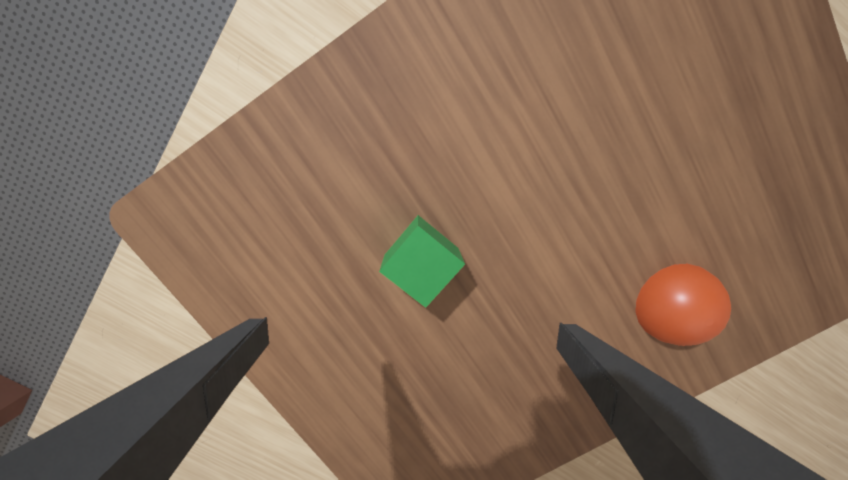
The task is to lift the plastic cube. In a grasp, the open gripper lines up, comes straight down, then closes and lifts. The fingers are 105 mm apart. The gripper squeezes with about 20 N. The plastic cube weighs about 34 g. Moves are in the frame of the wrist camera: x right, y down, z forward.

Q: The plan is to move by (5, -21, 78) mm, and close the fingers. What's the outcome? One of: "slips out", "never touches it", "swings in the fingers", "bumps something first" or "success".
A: success

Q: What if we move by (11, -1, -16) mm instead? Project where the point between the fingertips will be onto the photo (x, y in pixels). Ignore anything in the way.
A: (448, 343)

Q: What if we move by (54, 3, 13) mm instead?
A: (549, 331)
